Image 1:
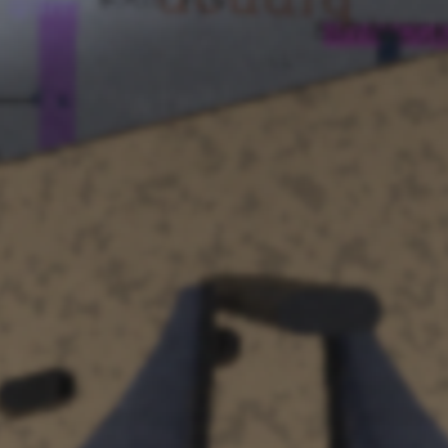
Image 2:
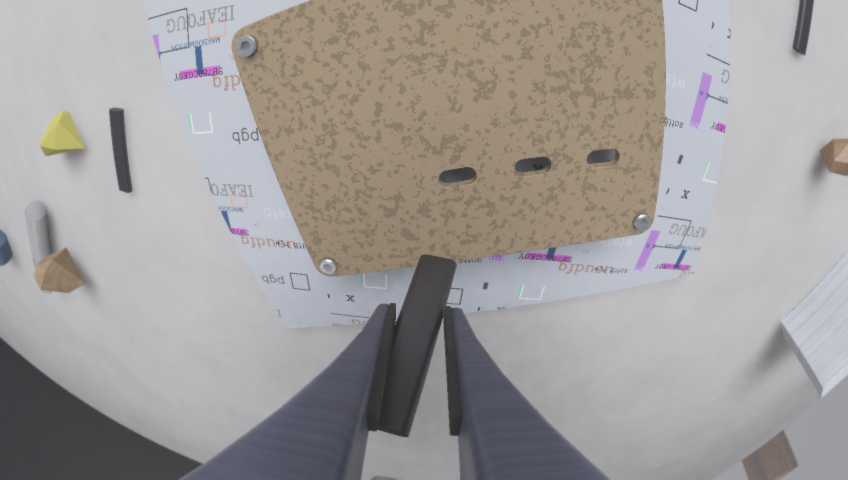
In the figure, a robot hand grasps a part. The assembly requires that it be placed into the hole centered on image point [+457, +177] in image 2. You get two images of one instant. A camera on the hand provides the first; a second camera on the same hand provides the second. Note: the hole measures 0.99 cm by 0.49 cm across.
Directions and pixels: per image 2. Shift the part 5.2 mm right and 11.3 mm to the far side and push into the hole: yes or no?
No. That move goes the wrong way. Swing the part's rear end 12° right and 9° to the near side, pivoting on its leading end. Twist it 14° counterclockwise, as seen from its rear end. Move the part 5.2 mm right and 11.3 mm to the near side. Then push it straight in.
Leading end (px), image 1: (234, 291)
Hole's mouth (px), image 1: (201, 351)
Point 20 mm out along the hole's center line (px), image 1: (196, 401)
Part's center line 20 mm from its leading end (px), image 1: (277, 300)
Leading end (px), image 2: (438, 262)
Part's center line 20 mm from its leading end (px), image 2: (414, 336)
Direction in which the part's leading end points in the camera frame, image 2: [0.25, -0.68, 0.69]
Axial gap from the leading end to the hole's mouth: 20.8 mm
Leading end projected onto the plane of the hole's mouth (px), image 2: (439, 215)
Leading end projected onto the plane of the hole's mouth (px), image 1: (235, 251)
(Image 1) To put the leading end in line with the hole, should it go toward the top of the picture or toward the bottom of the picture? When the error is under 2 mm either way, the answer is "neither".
Down
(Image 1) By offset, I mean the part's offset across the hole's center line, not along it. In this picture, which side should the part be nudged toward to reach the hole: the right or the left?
It should be nudged toward the left.
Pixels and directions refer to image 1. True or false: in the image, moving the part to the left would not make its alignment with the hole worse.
True
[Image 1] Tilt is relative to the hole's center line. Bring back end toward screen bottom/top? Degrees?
Toward screen bottom, 10°
